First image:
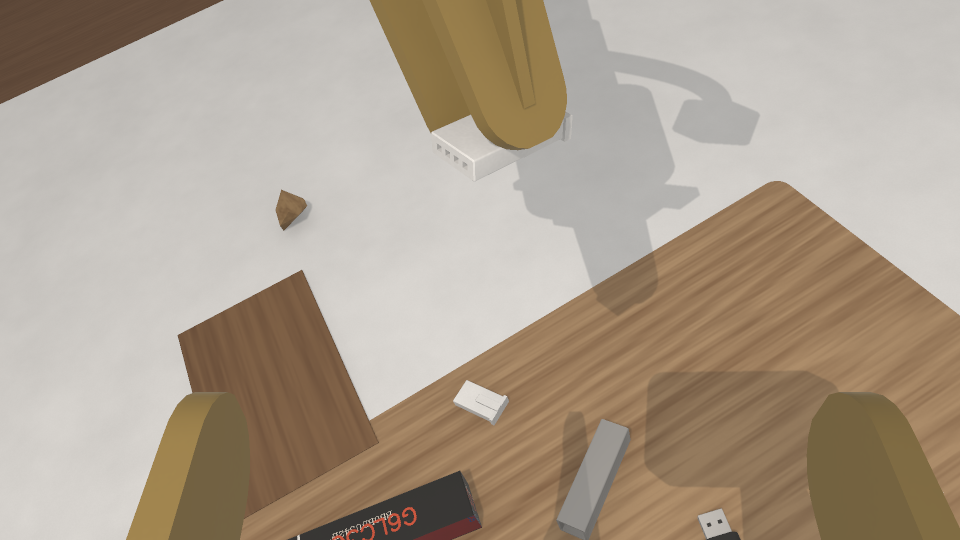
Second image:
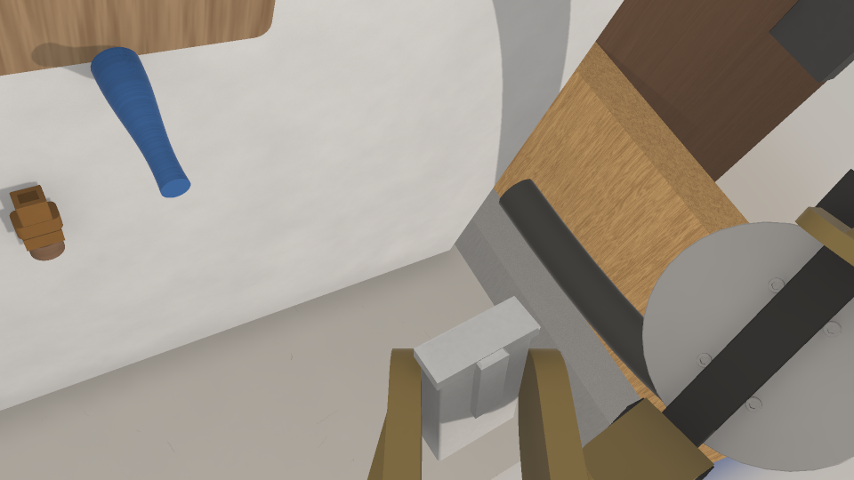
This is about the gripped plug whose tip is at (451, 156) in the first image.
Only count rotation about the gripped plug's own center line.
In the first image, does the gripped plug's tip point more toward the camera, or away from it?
Toward

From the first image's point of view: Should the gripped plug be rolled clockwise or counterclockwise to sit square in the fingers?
Counterclockwise
